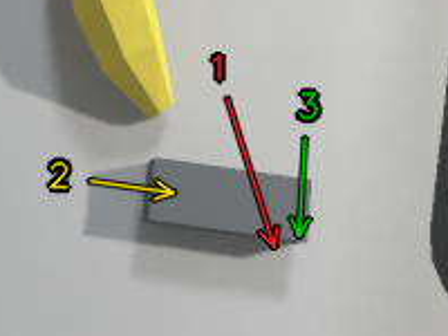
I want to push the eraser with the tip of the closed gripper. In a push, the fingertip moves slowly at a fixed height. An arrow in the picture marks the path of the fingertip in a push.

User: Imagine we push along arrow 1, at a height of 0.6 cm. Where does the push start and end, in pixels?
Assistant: From [227, 98] to [274, 246]

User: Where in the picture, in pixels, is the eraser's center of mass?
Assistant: [225, 201]

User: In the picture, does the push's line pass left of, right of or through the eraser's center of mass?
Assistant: Right of it

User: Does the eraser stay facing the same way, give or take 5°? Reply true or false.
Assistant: false
